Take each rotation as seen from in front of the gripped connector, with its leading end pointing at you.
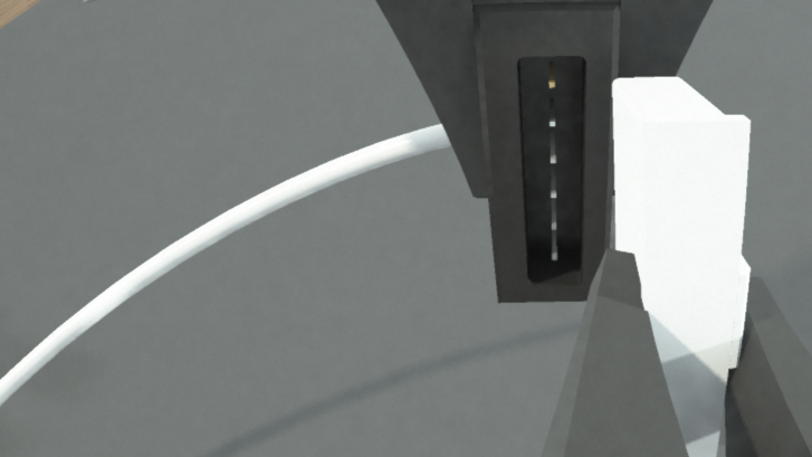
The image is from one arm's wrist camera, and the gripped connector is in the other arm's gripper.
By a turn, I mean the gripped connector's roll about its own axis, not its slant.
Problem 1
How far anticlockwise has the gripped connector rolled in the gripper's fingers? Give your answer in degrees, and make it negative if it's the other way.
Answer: -16.4
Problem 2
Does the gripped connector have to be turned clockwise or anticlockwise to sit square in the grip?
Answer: anticlockwise
